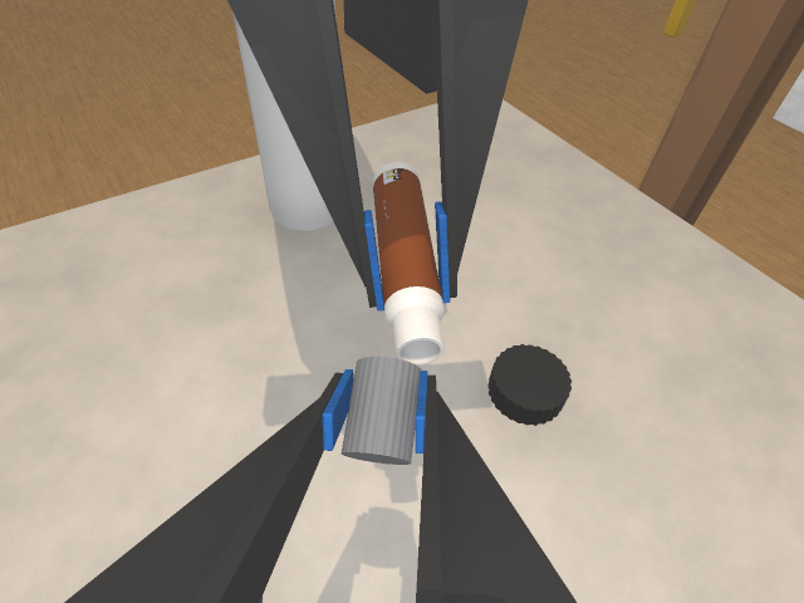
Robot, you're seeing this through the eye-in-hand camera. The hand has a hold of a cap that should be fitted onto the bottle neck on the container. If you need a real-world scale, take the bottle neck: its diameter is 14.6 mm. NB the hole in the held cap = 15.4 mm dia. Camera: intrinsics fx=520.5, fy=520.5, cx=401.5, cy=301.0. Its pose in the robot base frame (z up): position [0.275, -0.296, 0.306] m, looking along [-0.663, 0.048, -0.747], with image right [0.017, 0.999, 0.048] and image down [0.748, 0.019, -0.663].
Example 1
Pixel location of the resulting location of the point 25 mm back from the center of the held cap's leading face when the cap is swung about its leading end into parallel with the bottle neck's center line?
(396, 447)
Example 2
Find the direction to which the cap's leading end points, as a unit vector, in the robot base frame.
[-0.94, 0.13, 0.31]
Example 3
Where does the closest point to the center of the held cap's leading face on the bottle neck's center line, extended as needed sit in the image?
(421, 364)
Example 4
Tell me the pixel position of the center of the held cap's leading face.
(389, 367)
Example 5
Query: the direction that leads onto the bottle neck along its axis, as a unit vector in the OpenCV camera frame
[-0.09, -0.75, 0.66]
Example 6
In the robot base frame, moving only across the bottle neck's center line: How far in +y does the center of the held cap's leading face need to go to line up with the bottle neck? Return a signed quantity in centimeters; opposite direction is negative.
+0.95
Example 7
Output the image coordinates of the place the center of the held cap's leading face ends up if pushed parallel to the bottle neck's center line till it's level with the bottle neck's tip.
(388, 354)
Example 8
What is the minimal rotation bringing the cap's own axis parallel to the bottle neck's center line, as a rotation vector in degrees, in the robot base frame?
[1, -18, 12]
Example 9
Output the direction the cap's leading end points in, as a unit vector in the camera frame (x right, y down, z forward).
[0.13, -0.91, 0.40]
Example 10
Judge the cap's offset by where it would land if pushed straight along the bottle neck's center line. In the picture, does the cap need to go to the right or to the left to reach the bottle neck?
It needs to go to the right.
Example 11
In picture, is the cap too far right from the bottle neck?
No
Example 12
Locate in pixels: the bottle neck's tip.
(420, 352)
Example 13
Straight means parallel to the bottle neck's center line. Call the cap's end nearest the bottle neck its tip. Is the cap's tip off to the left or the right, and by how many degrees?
The right, 14°
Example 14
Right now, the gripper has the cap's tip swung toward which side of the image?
Right
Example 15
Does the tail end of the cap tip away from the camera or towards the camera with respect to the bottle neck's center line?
Away
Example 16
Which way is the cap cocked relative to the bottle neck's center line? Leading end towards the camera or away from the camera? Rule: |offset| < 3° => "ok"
Towards
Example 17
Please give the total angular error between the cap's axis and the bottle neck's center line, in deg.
21°
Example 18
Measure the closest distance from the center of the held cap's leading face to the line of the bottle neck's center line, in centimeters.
0.96 cm
